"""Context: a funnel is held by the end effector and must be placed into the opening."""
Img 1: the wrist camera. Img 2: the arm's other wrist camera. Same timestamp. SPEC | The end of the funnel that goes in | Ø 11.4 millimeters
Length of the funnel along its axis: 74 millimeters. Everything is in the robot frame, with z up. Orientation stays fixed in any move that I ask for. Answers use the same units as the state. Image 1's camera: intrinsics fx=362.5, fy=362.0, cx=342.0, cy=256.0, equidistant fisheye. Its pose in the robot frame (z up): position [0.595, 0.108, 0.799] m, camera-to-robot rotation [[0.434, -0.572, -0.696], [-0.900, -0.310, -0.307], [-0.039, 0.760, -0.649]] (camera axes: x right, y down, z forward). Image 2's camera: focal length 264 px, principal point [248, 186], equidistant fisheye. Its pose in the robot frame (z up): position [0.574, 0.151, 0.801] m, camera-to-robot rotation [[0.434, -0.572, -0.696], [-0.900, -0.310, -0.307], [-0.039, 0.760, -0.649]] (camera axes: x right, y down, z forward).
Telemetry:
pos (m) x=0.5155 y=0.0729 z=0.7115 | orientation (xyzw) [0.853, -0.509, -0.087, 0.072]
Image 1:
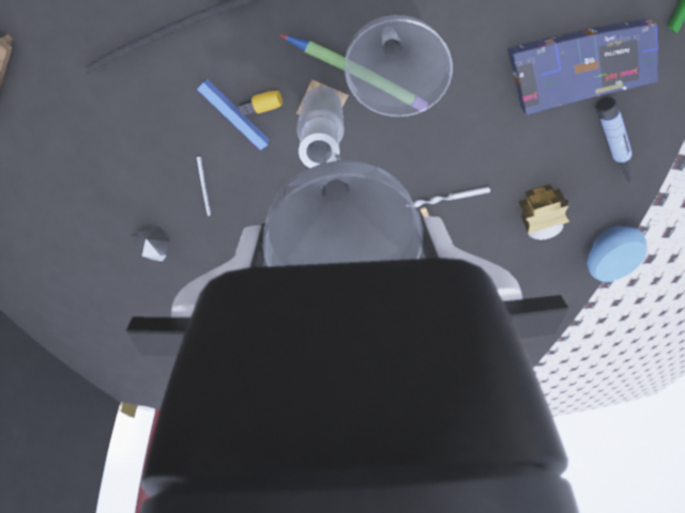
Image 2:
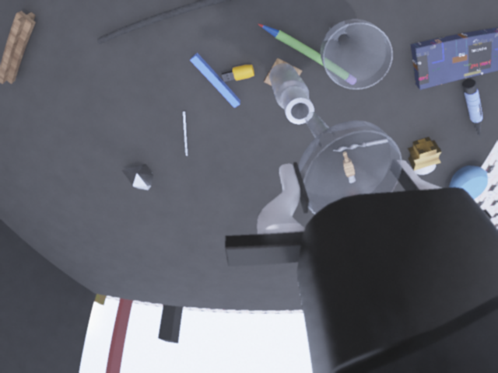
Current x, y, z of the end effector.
x=0.5155 y=0.0729 z=0.7115

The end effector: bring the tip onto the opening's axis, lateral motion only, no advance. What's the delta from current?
x=-0.0020 y=0.0057 z=0.0003
